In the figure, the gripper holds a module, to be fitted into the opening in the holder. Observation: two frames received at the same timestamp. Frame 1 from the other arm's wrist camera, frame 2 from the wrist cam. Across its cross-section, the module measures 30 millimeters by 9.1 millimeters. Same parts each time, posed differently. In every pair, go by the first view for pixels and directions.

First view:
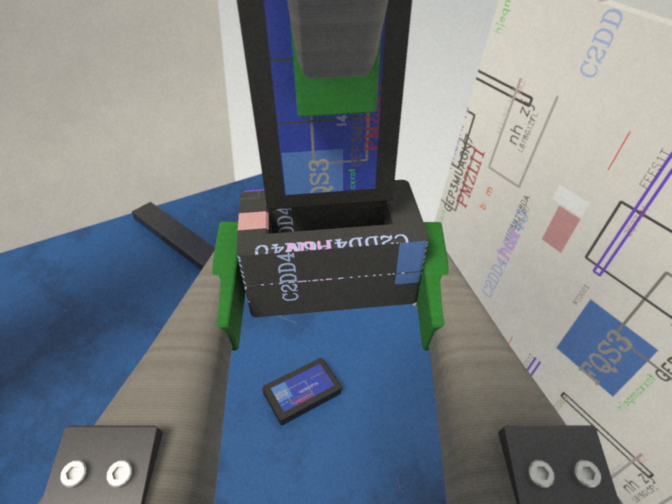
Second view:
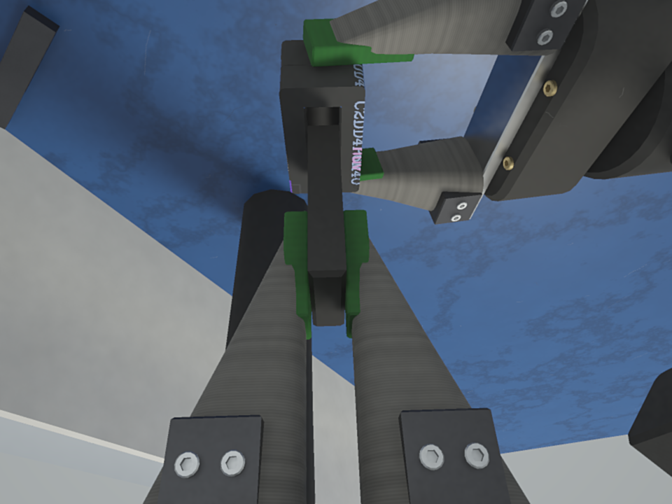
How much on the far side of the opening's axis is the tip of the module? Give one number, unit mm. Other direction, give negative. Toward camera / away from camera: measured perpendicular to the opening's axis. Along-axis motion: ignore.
0

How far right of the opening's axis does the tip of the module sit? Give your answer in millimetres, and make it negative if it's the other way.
0

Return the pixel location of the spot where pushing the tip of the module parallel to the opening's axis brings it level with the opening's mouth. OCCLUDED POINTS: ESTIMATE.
(329, 214)

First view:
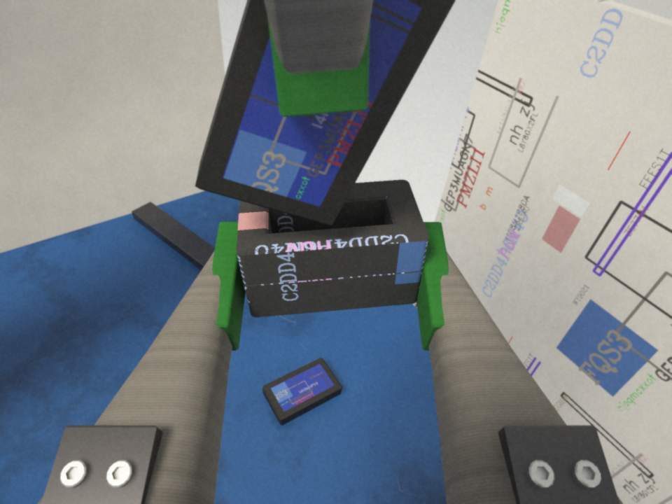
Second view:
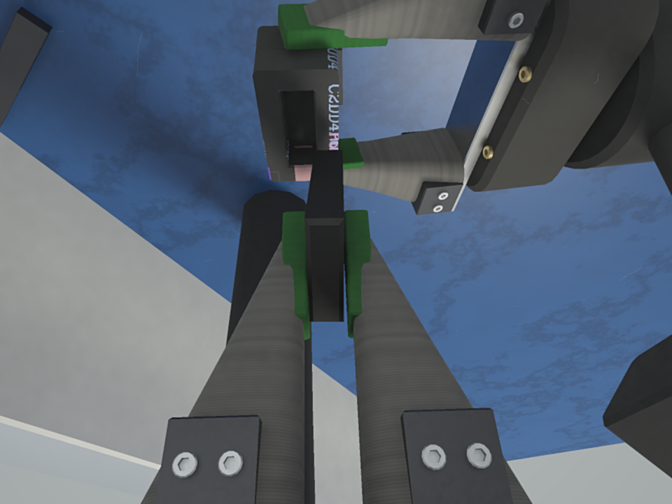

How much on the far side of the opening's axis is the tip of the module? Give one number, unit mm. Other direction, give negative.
-9

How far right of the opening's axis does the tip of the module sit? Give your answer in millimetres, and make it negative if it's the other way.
-15

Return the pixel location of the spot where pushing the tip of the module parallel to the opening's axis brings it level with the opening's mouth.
(271, 242)

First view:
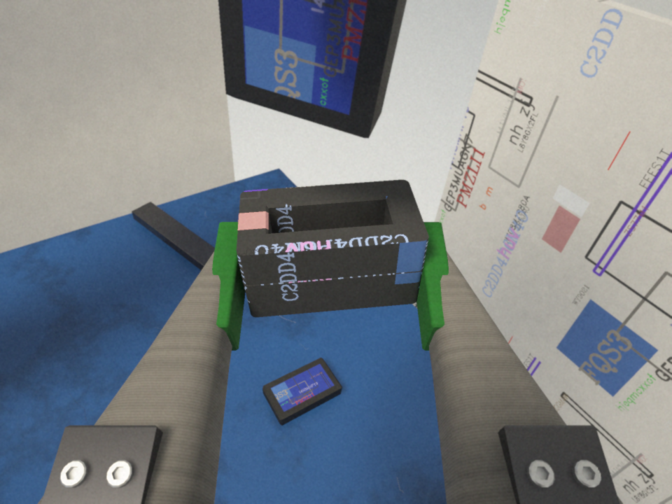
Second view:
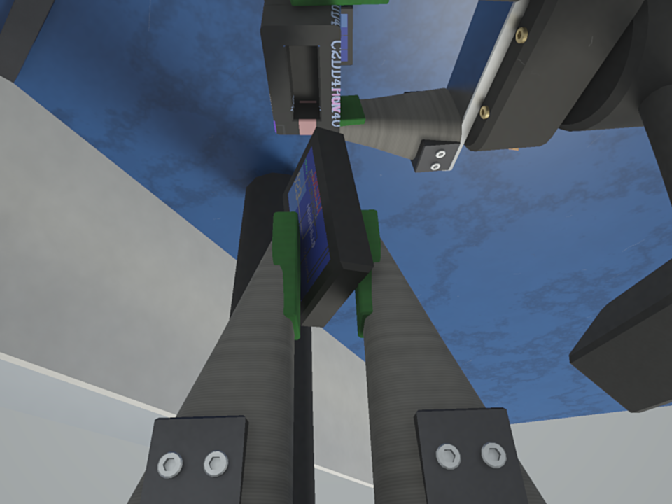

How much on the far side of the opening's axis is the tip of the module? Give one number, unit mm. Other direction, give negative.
-3

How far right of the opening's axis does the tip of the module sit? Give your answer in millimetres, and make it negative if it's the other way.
-5

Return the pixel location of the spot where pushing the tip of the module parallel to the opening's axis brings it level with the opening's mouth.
(311, 223)

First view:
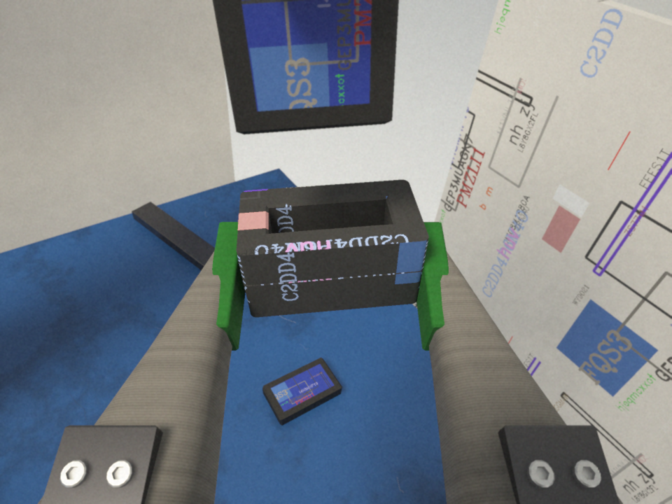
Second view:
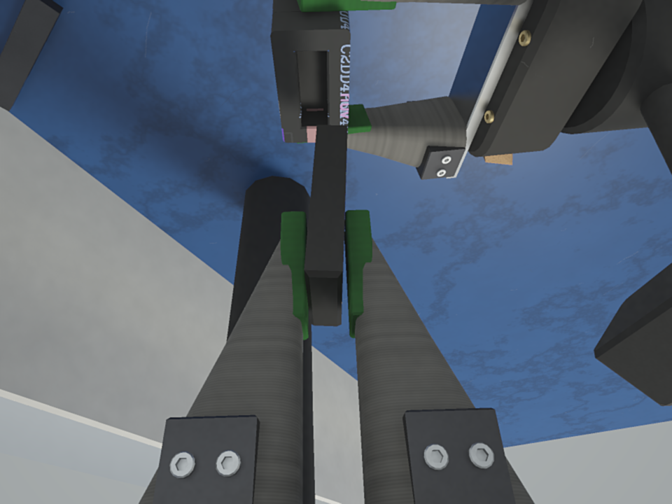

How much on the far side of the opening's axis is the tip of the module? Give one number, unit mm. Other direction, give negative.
-6

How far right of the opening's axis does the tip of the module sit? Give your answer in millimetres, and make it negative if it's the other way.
-3

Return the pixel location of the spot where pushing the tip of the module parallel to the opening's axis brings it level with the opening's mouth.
(318, 230)

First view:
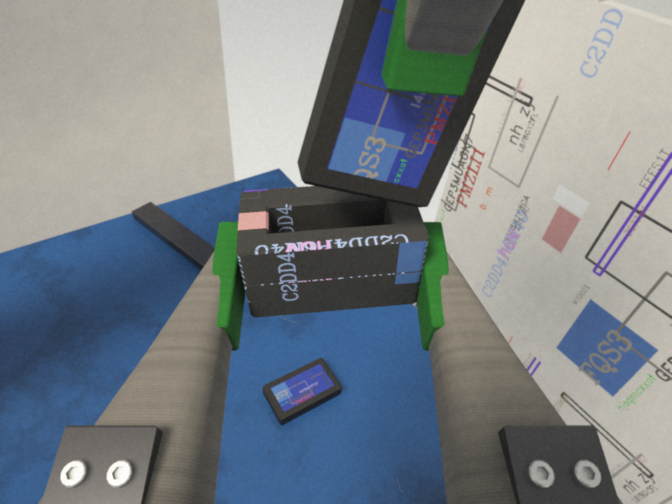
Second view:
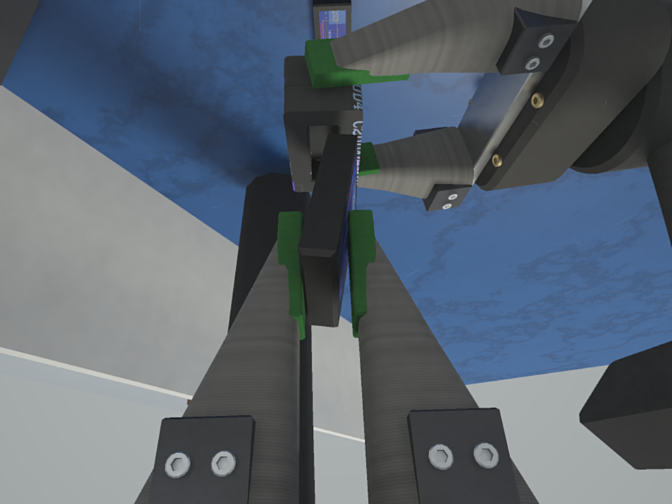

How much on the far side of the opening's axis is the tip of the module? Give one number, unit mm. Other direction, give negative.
-5

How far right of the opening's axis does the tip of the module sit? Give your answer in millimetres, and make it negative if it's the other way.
8

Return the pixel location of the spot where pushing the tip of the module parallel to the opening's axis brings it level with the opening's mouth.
(359, 228)

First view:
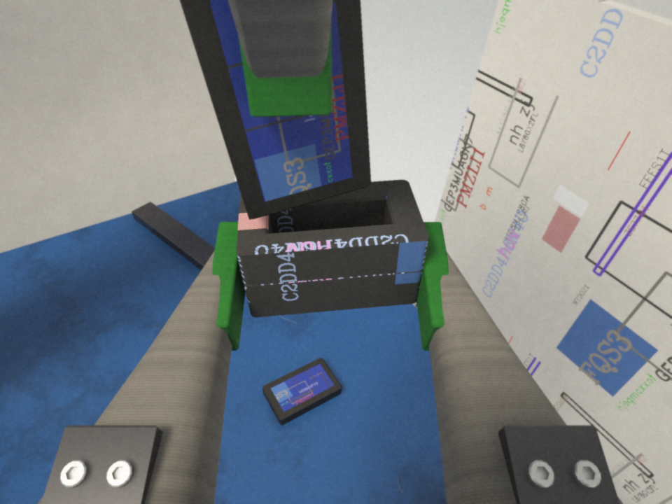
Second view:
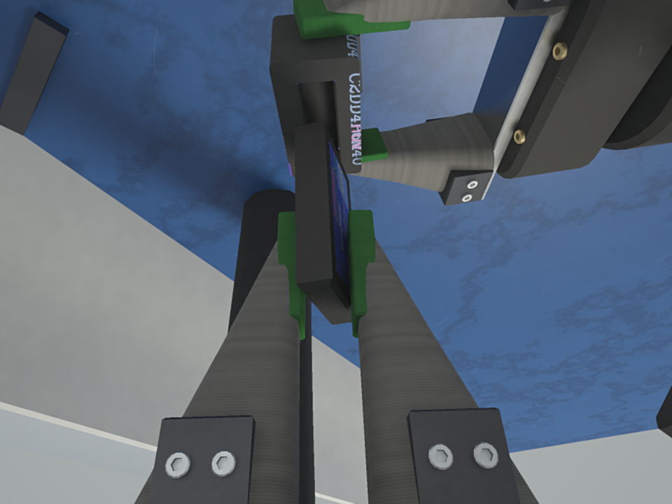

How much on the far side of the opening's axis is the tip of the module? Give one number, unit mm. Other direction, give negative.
-1

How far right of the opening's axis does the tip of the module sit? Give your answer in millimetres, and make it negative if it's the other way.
-5

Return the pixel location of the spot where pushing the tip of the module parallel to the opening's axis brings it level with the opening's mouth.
(308, 216)
